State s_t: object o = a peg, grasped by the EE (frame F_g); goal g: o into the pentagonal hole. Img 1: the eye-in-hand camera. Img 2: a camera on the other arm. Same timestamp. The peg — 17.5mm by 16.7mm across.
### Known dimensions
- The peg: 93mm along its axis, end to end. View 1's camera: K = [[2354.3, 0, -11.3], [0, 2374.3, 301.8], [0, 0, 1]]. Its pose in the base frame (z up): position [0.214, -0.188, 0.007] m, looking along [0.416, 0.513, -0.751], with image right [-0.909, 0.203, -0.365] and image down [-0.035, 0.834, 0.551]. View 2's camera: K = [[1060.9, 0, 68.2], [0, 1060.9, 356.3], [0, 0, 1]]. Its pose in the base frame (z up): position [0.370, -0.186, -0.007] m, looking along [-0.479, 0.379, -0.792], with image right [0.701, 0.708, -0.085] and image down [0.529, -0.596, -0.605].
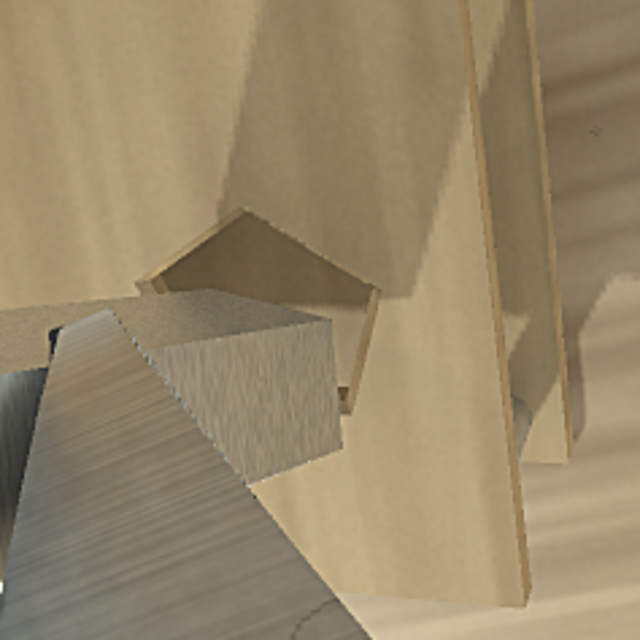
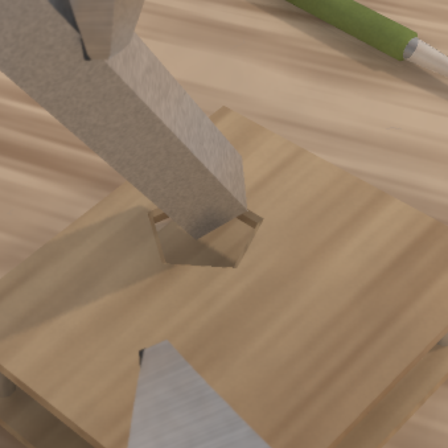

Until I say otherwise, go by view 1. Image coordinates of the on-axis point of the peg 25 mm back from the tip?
[159, 412]
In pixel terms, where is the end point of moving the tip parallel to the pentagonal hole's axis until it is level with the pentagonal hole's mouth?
[275, 340]
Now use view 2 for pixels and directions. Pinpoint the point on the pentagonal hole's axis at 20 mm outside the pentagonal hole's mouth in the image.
[205, 149]
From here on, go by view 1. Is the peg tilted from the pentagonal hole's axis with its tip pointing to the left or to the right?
Right
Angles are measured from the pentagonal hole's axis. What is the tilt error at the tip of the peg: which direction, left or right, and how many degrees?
Right, 13°
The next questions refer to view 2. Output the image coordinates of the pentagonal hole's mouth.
[203, 229]
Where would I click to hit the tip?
[206, 193]
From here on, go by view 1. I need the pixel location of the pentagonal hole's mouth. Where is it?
[261, 321]
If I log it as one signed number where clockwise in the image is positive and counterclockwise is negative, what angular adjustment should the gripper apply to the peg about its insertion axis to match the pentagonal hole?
24°
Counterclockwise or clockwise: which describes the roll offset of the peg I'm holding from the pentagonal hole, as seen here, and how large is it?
Counterclockwise, 24°.
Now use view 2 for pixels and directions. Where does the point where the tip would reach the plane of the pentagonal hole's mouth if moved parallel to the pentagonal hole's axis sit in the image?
[205, 221]
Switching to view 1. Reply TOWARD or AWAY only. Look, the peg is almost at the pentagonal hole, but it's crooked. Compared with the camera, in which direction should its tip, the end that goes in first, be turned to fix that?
TOWARD
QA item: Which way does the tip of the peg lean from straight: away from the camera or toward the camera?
The tip leans 29° away from the camera.
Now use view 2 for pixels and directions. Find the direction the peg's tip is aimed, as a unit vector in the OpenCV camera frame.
[0.47, 0.22, 0.85]
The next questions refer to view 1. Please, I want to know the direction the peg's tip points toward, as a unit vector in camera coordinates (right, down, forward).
[0.38, -0.03, 0.92]
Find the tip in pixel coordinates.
[251, 389]
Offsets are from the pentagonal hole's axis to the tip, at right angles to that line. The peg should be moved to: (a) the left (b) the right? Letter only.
a
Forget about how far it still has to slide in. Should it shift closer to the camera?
Yes
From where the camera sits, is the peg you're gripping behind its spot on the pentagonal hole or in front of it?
Behind
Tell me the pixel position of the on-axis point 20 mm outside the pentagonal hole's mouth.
[192, 461]
